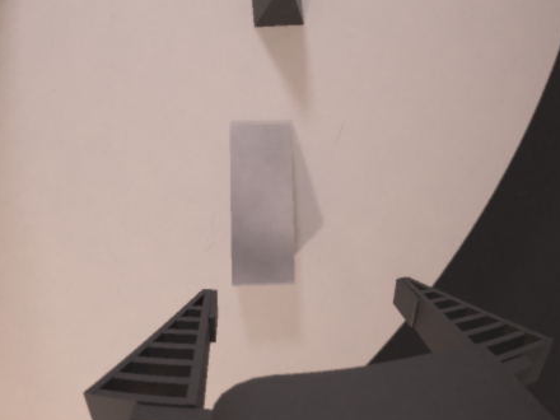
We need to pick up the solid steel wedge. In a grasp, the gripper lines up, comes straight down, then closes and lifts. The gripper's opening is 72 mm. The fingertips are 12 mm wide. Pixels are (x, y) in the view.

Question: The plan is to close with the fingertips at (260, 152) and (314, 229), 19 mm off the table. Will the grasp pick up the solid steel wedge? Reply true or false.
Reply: false
